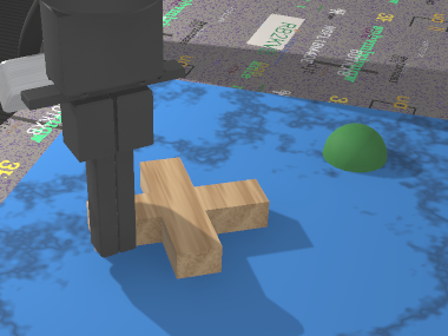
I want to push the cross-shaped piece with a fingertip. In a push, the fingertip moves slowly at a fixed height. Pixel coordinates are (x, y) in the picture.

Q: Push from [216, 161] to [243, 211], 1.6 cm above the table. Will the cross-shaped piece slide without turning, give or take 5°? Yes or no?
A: No
